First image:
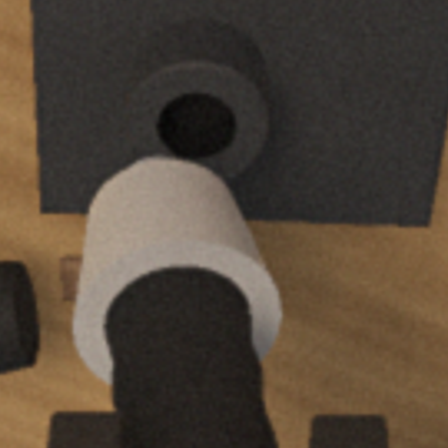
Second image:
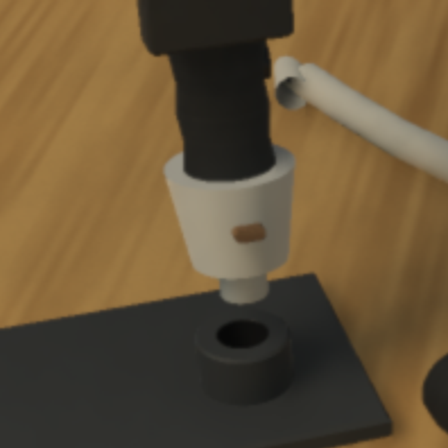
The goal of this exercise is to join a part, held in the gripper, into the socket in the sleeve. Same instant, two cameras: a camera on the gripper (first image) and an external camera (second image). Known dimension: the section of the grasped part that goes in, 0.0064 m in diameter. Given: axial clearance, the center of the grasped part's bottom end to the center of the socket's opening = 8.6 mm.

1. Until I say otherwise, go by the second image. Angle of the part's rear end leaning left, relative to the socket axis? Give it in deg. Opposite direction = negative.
1

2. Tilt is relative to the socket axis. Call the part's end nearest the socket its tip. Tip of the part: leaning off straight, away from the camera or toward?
Toward

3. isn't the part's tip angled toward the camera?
yes

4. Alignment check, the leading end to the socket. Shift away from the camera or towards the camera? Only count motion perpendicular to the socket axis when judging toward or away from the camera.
Away

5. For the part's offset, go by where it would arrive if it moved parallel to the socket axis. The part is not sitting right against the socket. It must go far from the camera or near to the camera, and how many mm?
Far from the camera, by 3.3 mm.
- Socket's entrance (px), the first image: (196, 127)
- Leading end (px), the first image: (156, 184)
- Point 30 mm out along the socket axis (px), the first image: (190, 349)
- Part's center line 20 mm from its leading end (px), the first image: (180, 338)
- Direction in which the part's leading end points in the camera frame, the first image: [-0.10, -0.73, 0.67]
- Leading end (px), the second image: (244, 293)
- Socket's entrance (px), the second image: (242, 333)
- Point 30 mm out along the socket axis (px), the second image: (223, 137)
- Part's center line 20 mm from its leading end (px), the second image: (228, 151)
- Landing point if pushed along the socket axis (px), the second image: (249, 346)
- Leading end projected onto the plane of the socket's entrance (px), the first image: (159, 127)

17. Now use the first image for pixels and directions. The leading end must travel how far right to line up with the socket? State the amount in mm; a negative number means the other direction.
3.4

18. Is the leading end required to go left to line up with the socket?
No
